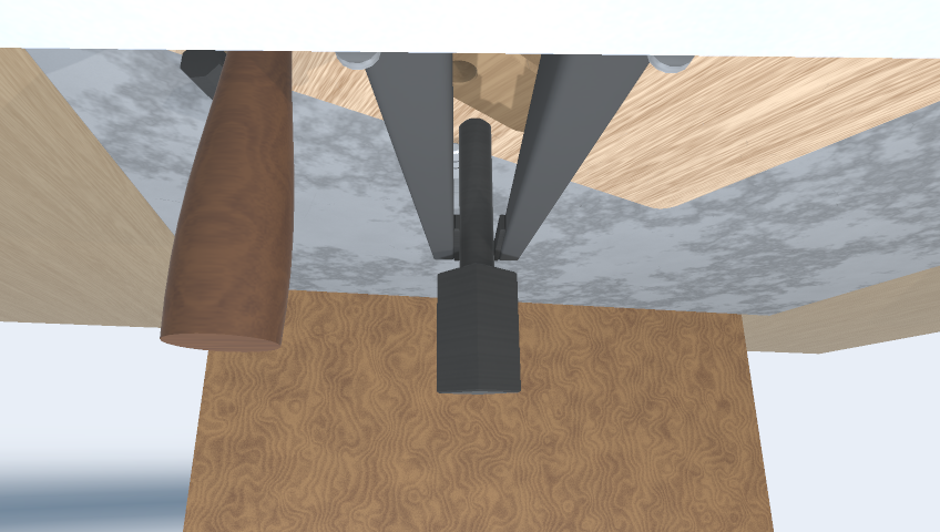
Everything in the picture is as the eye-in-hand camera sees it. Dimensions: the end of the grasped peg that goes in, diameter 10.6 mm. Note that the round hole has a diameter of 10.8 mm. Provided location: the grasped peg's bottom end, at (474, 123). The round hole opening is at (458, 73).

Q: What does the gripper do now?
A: Tilt the grasped peg's tail end 2 deg toward the viewer, pivoting on its tip. Shift the grasped peg 5.1 mm to the left and 17.3 mm toward the viewer. Then push it straight in.
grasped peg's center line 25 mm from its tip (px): (475, 195)
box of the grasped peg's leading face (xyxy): [463, 117, 486, 129]
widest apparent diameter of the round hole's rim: 36 px
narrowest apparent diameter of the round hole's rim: 22 px
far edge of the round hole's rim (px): (458, 84)
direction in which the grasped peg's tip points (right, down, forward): [-0.01, -0.97, 0.26]
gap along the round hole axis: 6.6 mm
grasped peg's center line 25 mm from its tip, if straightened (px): (475, 193)
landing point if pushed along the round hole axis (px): (474, 105)
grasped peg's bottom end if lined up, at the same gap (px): (458, 92)
